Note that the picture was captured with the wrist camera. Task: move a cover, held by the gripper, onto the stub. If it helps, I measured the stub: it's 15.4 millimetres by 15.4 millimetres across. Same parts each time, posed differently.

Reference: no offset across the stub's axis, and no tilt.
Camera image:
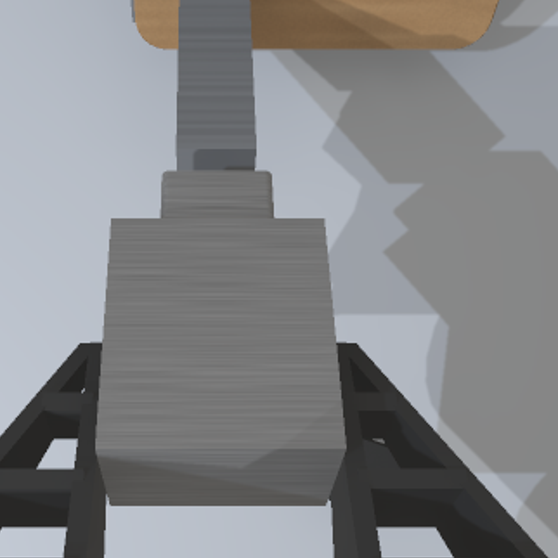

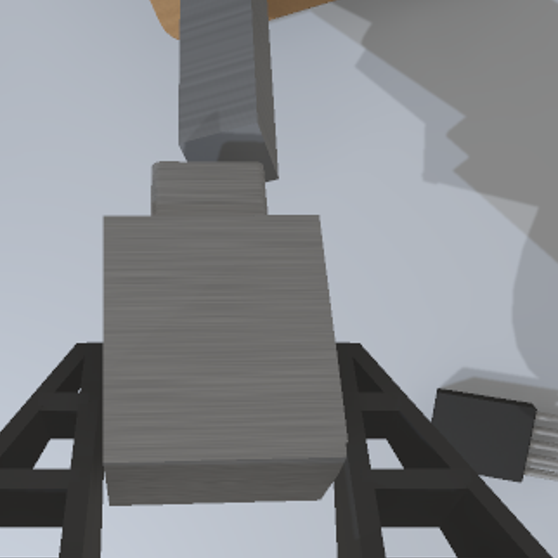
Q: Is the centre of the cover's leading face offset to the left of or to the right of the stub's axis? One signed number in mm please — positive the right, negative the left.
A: -5
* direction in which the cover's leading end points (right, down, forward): [-0.05, -0.91, 0.40]

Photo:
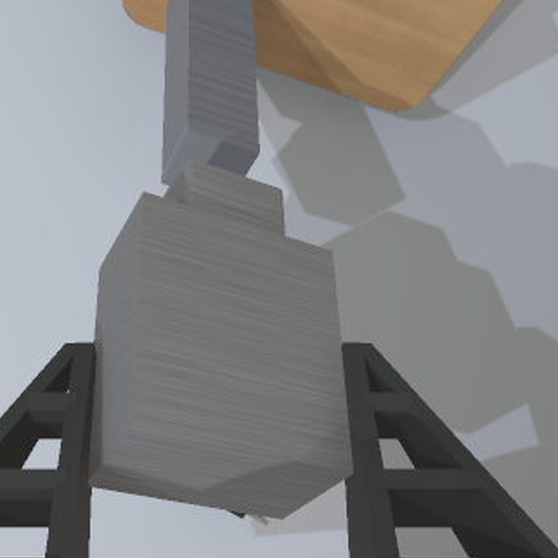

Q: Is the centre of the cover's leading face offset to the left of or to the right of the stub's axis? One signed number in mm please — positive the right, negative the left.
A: 1
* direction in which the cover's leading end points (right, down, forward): [0.00, -0.87, 0.49]

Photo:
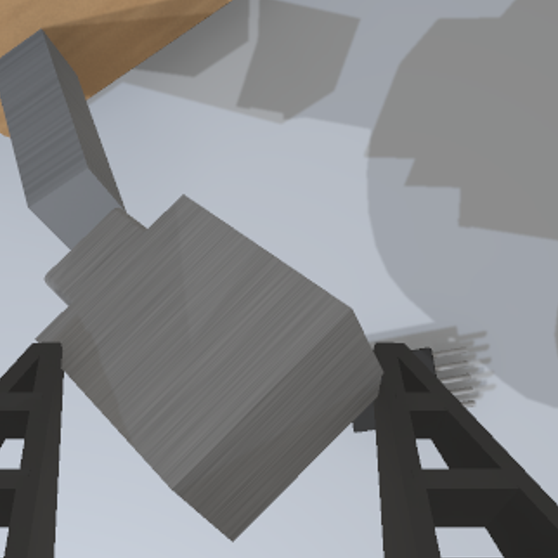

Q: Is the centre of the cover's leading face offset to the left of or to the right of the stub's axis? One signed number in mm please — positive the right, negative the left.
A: 2
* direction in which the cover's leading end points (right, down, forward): [-0.57, -0.53, 0.63]
